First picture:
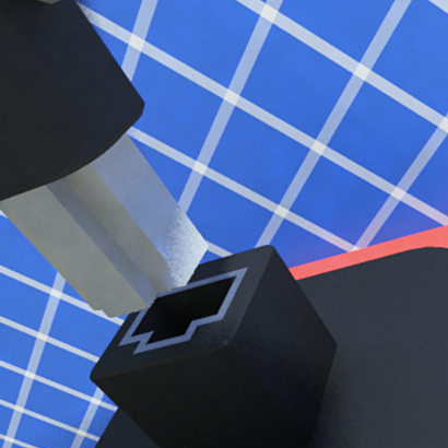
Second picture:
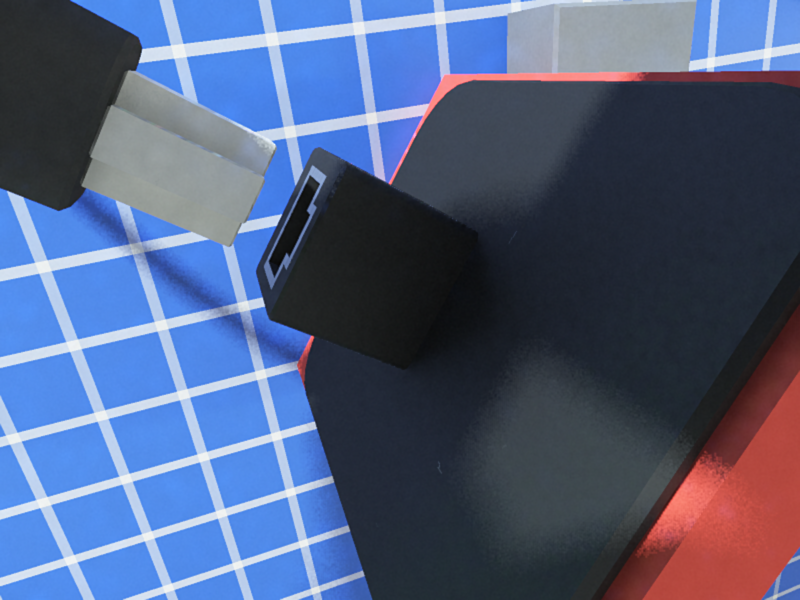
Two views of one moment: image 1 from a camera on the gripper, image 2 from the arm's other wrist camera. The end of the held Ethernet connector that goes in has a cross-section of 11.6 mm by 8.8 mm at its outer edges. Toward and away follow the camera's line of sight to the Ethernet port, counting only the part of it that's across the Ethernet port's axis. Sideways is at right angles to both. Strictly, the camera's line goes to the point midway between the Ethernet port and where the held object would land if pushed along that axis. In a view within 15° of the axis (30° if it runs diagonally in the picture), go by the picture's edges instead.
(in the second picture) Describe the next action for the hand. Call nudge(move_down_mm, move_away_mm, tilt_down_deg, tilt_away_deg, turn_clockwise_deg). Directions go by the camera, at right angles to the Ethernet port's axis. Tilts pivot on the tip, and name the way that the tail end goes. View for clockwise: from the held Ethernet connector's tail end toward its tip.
nudge(1.4, 3.3, 0, 0, 0)
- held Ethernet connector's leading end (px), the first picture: [153, 279]
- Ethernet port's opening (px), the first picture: [184, 306]
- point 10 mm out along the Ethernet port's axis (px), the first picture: [130, 239]
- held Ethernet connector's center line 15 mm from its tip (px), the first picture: [54, 159]
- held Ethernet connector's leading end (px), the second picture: [251, 192]
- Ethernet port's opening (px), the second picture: [293, 225]
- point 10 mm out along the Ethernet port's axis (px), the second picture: [210, 187]
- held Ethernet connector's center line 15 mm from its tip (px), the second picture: [106, 125]
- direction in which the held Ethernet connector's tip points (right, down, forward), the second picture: [0.83, 0.36, 0.42]
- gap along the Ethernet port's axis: 6.2 mm
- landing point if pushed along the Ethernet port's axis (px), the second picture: [303, 216]
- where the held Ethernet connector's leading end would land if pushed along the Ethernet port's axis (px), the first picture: [187, 320]
